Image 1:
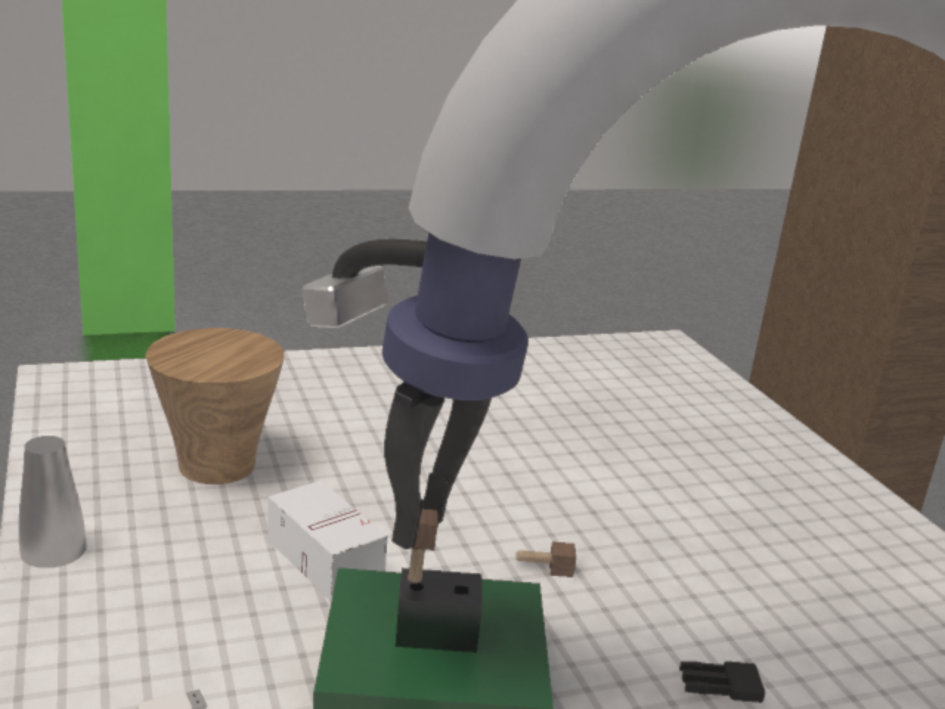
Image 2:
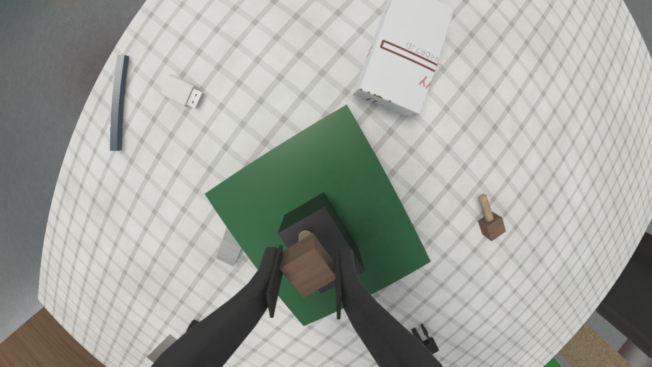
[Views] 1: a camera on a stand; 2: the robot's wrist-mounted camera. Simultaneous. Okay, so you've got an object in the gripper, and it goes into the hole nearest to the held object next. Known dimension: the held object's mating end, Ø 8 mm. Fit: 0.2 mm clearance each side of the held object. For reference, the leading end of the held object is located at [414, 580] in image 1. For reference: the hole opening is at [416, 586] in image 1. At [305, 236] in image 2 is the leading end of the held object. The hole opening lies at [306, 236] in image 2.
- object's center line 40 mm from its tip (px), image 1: [421, 519]
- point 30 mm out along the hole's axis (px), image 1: [420, 543]
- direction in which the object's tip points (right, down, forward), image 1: [-0.12, 0.94, 0.32]
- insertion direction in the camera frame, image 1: [-0.09, 0.91, 0.40]
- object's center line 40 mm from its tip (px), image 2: [308, 271]
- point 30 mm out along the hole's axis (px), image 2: [303, 260]
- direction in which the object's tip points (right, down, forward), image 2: [-0.10, -0.20, 0.97]
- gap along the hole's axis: 4 mm
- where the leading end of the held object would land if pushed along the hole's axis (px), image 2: [306, 233]
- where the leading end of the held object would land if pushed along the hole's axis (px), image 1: [414, 585]
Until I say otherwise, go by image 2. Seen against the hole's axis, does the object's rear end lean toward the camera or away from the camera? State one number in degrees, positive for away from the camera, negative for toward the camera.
-1.4
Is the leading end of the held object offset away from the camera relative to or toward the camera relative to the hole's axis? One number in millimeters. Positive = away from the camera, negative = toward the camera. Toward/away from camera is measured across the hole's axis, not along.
-2
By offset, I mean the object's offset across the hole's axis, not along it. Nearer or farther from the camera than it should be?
nearer
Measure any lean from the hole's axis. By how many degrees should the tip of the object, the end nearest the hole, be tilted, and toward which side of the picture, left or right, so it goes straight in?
4.6° to the right
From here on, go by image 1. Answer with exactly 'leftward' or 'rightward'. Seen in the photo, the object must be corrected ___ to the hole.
rightward
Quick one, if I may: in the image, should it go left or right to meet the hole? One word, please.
right
